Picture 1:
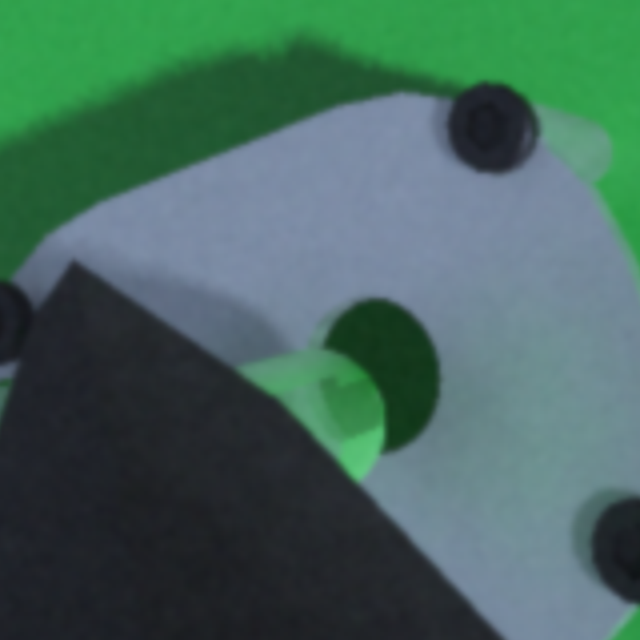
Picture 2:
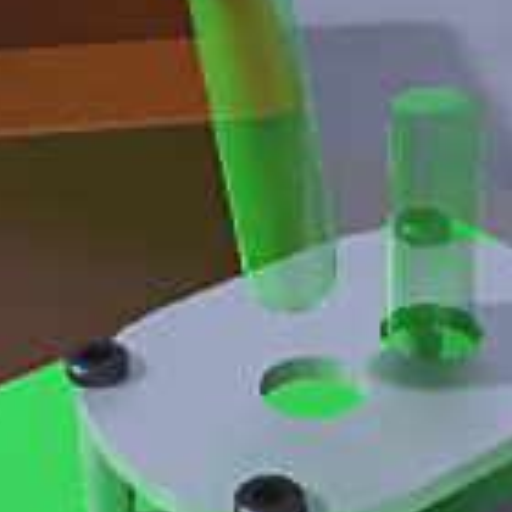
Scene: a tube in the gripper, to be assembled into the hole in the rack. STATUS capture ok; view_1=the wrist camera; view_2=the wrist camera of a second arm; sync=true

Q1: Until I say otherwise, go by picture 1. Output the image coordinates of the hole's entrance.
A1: x=371, y=374

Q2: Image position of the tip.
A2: x=334, y=414

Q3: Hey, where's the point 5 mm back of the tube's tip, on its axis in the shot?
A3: x=313, y=422

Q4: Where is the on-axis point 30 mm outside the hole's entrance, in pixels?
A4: x=178, y=378

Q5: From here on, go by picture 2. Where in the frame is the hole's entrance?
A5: x=312, y=385

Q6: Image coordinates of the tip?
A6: x=298, y=305

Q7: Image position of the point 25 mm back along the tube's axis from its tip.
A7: x=252, y=59

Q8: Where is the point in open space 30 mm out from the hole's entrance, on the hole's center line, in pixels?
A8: x=308, y=97

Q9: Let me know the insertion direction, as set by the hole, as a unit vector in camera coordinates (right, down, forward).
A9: [0.02, 0.86, 0.51]

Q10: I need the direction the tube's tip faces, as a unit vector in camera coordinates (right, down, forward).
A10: [0.16, 0.86, 0.49]

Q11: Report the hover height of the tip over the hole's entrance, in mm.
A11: 8 mm

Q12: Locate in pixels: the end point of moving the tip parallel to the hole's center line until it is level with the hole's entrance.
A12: x=299, y=373

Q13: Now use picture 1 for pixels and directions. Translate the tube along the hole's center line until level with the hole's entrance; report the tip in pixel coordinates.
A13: x=378, y=411

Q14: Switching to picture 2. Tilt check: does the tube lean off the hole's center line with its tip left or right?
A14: Right

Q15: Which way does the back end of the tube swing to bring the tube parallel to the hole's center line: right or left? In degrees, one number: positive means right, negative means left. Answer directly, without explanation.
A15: 8.2

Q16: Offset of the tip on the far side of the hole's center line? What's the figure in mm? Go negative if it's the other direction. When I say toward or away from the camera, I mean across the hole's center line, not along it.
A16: 2

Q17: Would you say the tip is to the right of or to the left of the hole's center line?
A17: Left

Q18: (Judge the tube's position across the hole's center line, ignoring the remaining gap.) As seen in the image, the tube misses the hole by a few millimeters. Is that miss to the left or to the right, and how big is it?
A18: To the left, 1 mm
